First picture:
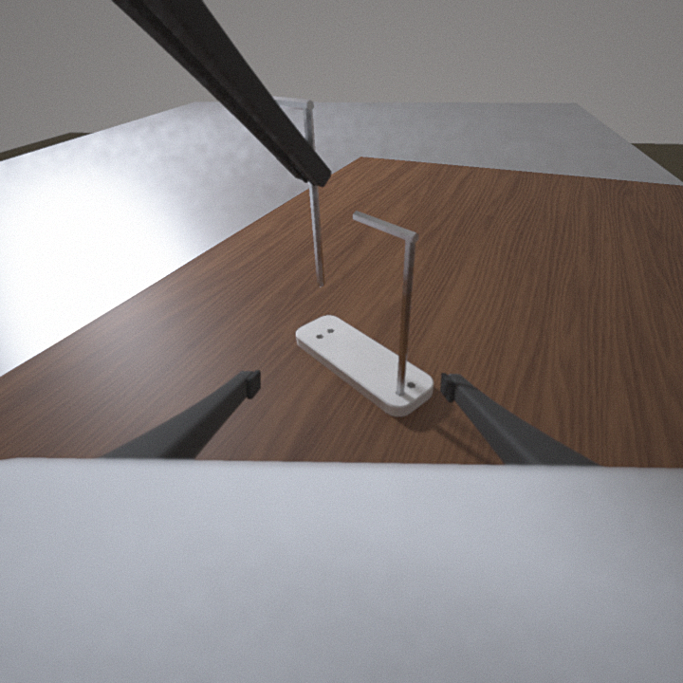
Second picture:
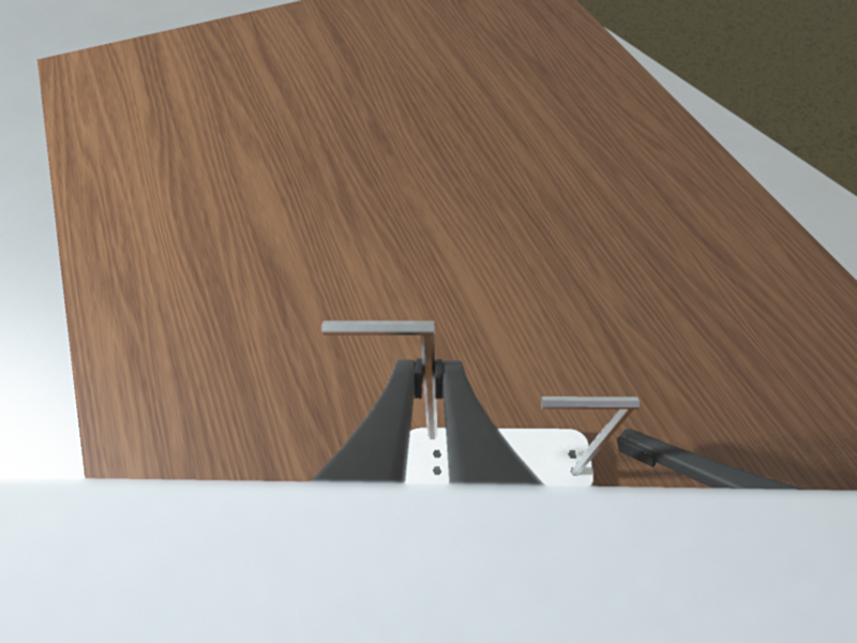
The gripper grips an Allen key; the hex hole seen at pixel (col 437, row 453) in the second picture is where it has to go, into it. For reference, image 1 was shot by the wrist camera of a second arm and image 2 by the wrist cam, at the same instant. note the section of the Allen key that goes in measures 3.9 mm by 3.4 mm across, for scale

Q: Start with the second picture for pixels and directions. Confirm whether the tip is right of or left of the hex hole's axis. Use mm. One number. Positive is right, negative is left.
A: -2.4

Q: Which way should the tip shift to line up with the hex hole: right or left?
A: right

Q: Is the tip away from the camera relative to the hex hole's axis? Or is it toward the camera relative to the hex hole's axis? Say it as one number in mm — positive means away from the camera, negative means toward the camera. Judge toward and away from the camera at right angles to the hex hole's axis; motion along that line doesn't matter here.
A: -2.1

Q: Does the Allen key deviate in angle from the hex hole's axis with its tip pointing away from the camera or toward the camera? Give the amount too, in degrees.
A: toward, 1.5°

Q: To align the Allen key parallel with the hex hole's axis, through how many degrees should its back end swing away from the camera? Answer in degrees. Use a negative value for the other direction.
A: -1.5

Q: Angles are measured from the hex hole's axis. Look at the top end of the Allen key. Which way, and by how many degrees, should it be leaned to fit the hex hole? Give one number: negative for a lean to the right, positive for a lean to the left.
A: -1.9°

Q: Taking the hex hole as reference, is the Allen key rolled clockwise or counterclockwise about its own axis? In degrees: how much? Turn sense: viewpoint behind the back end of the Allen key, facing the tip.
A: Can't tell exactly from this view: probably between 22.0° clockwise and 7.0° counterclockwise. I'd look again from closer, or from another side.
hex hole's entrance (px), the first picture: [330, 330]
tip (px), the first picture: [321, 285]
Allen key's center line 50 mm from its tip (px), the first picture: [313, 183]
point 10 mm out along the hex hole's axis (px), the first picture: [329, 315]
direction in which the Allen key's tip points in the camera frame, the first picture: [0.03, 0.81, 0.58]
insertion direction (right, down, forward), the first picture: [0.03, 0.79, 0.62]
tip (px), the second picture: [432, 436]
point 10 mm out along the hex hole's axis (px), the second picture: [438, 446]
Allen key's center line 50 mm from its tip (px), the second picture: [429, 378]
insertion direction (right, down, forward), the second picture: [-0.01, 0.51, 0.86]
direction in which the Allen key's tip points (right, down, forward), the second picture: [0.03, 0.54, 0.84]
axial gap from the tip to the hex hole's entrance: 28.5 mm
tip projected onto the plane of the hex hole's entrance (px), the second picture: [431, 458]
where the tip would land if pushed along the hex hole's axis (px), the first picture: [324, 330]
